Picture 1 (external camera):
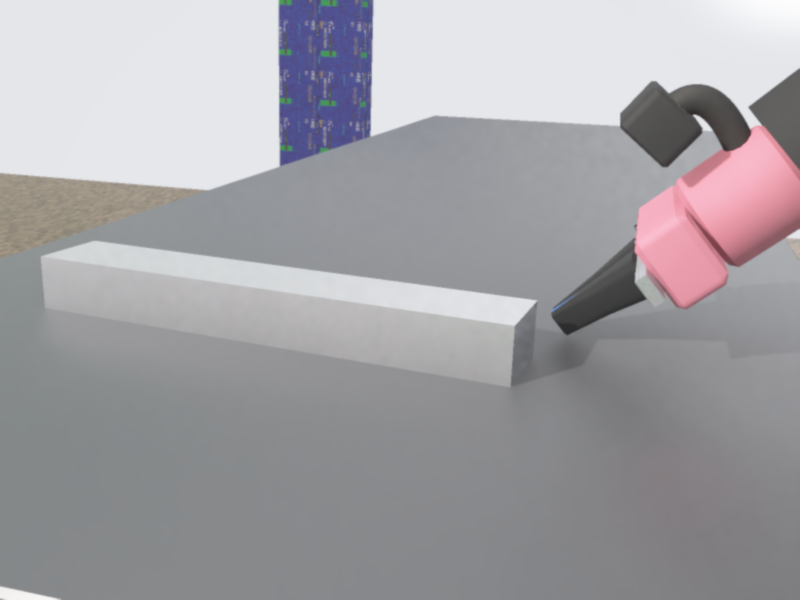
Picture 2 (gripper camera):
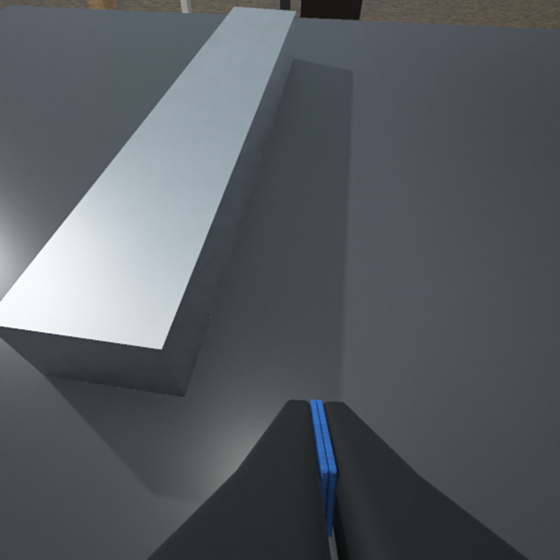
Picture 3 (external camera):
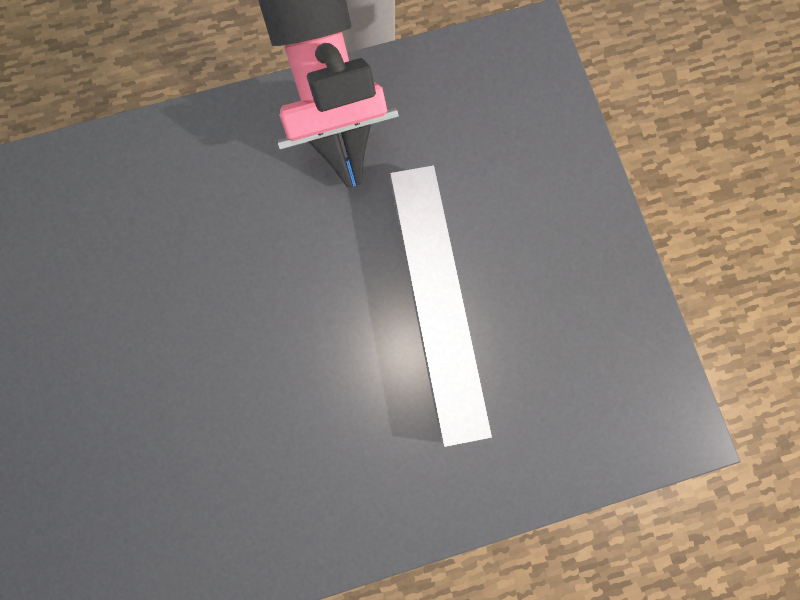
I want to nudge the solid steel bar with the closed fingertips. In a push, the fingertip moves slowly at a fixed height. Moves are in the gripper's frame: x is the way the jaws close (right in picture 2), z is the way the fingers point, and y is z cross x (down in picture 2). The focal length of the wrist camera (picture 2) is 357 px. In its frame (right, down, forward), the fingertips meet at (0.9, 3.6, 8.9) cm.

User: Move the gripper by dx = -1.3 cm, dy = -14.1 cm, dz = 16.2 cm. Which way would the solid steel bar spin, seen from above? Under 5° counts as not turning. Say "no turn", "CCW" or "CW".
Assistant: no turn
